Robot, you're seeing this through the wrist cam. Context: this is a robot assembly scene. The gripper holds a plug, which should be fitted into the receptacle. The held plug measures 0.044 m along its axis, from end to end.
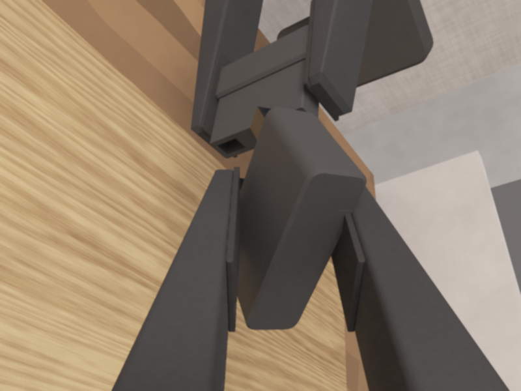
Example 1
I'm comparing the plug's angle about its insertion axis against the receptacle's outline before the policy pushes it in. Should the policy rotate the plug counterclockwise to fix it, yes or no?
No.
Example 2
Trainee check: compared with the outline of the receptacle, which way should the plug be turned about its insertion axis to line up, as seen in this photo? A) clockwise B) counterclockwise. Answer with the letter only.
A
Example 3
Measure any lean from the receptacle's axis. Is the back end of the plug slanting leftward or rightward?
It slants rightward.
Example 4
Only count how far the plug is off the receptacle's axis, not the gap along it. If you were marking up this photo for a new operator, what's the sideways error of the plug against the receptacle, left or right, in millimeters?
Left, 3 mm
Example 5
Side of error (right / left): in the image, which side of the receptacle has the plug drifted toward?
Left
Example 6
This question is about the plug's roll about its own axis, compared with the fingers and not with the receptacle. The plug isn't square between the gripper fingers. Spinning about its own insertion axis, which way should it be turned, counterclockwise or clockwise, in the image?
counterclockwise
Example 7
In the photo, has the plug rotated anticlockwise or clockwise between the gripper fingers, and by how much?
It has rotated 17.5° clockwise between the fingers.
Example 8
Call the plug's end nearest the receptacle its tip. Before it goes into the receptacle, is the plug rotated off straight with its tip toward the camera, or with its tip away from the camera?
It's rotated with its tip away from the camera.
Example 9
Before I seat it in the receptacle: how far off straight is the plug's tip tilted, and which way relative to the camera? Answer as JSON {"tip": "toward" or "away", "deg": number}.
{"tip": "away", "deg": 24.8}
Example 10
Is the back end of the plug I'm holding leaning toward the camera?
Yes.
